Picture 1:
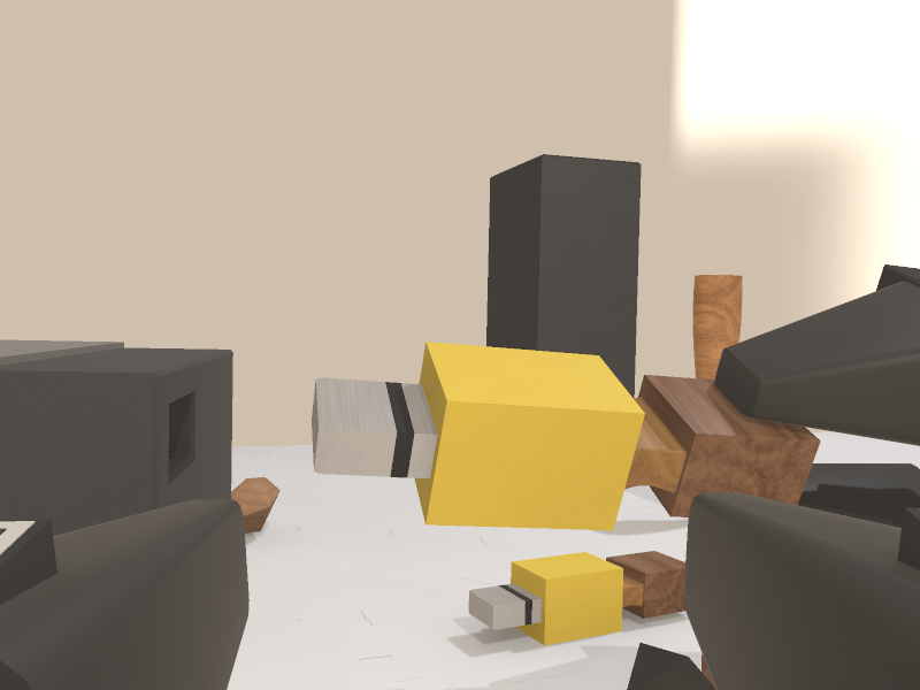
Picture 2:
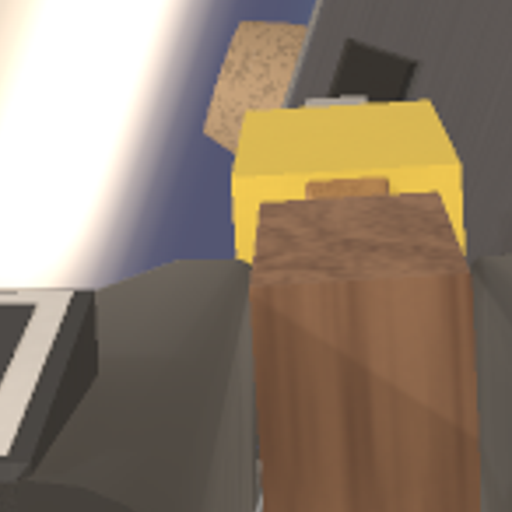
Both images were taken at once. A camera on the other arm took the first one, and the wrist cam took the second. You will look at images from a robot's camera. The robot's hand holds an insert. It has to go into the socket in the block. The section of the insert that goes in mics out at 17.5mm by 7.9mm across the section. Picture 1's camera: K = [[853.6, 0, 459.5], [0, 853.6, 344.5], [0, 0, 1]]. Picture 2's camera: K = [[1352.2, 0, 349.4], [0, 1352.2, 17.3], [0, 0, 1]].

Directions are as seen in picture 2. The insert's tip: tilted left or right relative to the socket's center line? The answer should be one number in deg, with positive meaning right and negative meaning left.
-4
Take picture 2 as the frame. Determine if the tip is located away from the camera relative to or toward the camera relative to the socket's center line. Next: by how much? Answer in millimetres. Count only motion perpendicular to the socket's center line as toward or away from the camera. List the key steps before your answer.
Picture 2: tip at (338, 160), socket at (362, 116)
Picture 1: tip at (314, 423), socket at (183, 434)
Let g be the gap along the axis, d the offset away from picture 2's camera, and s the offset to the right in picture 2
s ≈ -2.1 mm
In picture 2 it looks 6.3 mm out along the axis: 0.28 g + 0.96 d + 0.02 s = 6.3
In picture 1 it looks 20.0 mm out along the axis: 0.98 g - 0.17 d + 0.05 s = 20.0
Solving: g = 20.6 mm, d = 0.6 mm
So: away, 0.6 mm
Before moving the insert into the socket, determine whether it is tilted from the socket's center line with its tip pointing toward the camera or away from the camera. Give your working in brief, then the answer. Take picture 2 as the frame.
If it were straight, the insert would be seen about 18° from end-on
It's seen about 14° from end-on
Its rear end leans 18 - 14 = 4° toward the camera, so its tip points away from the camera
So: away
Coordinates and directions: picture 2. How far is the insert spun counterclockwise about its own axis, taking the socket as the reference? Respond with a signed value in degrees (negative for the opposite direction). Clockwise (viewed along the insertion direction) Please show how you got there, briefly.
Across its tip, its midline runs from (310, 162) to (366, 159)
Matched to the socket, that would run from (311, 152) to (365, 169)
So it's rolled about 21° counterclockwise
So: 21
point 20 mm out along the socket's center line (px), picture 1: (311, 434)
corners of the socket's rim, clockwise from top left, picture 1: (170, 408), (194, 395), (194, 456), (169, 479)
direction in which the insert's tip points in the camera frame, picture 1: [-0.97, -0.08, -0.23]
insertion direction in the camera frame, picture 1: [-0.99, -0.02, -0.13]
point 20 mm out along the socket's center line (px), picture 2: (355, 157)
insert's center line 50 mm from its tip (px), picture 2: (352, 282)
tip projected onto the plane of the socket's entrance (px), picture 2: (347, 118)
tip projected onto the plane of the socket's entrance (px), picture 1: (182, 422)
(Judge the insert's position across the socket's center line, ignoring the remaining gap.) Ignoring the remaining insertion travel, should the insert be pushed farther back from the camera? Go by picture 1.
Yes.
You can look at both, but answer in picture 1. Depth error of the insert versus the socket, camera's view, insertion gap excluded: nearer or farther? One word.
nearer
